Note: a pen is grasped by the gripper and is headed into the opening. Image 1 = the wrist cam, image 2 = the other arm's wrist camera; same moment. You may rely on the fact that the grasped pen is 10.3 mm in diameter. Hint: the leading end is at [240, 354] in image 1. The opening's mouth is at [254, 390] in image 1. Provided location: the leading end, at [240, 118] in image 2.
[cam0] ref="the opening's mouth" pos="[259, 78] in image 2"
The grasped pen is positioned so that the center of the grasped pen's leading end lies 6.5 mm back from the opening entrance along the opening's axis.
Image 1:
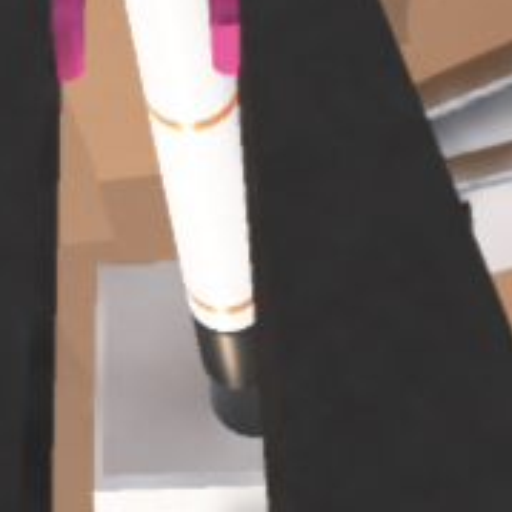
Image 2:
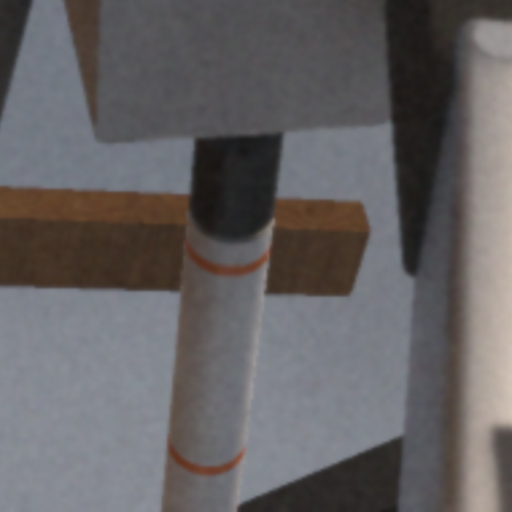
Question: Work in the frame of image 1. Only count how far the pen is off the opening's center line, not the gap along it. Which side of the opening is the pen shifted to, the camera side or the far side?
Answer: The far side, 1 mm.
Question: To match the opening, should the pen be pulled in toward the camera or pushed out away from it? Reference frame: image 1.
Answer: Pulled in
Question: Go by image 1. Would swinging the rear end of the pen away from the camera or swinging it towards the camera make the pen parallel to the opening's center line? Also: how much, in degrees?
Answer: Away, 1°
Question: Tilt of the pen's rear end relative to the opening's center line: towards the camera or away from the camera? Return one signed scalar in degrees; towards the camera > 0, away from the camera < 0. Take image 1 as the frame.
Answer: 1
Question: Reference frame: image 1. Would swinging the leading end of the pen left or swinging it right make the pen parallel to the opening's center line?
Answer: Left
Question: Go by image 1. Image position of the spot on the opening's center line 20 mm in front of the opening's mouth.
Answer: [256, 303]
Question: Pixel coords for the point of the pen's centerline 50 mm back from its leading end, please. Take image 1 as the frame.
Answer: [195, 108]
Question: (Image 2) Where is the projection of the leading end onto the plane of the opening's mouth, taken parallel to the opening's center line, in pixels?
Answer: [244, 70]
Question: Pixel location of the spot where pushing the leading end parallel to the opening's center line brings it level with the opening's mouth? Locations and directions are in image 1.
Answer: [239, 381]
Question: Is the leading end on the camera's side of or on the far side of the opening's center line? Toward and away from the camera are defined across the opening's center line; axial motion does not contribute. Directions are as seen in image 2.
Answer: Far side
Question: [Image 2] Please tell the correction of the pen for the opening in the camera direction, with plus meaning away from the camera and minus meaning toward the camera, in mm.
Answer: -2 mm
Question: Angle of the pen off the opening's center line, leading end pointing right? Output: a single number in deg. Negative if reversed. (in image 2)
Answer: 1
